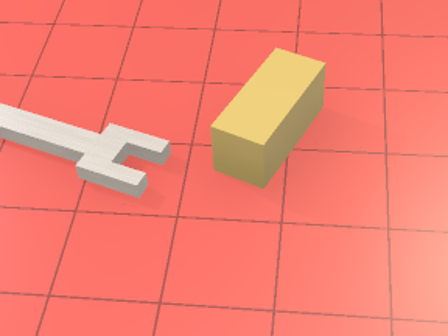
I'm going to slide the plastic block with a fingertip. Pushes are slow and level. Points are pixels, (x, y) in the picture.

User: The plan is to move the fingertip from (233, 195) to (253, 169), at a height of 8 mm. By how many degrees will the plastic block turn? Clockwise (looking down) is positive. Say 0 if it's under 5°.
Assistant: 0
